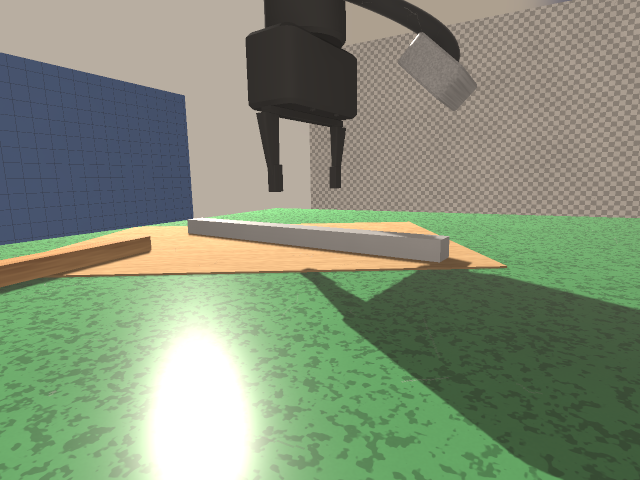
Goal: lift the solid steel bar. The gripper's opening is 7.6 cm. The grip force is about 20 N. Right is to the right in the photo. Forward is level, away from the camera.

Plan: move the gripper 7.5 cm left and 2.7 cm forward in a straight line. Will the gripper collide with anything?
No.
